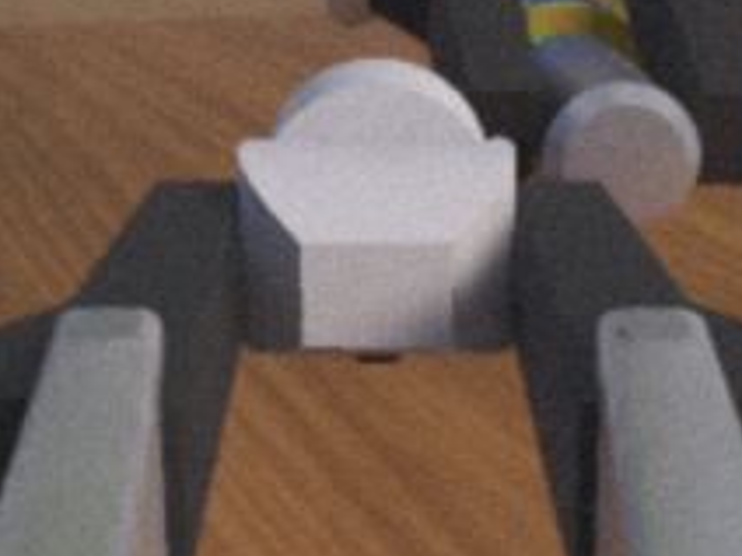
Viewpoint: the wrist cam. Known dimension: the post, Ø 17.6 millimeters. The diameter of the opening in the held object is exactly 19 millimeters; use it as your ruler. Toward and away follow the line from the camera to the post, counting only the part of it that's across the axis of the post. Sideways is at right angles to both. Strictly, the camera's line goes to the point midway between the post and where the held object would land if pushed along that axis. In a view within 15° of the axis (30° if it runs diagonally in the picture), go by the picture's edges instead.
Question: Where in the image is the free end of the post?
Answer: (625, 164)

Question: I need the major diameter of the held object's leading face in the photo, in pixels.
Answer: 220 px

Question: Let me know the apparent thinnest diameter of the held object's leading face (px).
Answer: 207 px

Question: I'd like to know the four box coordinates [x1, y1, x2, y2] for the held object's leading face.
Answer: [266, 59, 485, 266]

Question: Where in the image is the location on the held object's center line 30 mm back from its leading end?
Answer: (376, 285)

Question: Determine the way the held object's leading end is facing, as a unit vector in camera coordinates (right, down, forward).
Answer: [0.04, -0.21, 0.98]

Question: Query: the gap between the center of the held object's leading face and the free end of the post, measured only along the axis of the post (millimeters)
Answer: 3.3 mm

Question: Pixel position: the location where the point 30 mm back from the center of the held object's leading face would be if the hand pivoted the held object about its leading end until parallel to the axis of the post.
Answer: (393, 269)

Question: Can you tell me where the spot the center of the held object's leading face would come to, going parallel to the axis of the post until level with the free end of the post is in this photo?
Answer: (374, 155)

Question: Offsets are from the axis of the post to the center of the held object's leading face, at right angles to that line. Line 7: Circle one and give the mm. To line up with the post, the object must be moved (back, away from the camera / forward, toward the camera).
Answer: Back, away from the camera, 13.7 mm

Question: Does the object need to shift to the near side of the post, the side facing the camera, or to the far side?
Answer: far

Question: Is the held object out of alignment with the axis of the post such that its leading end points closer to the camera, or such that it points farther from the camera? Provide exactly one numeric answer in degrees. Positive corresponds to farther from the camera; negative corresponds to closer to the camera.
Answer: -1

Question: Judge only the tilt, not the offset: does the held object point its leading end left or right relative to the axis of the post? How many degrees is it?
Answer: Right, 4°

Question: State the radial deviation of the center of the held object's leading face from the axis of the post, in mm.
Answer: 27.5 mm
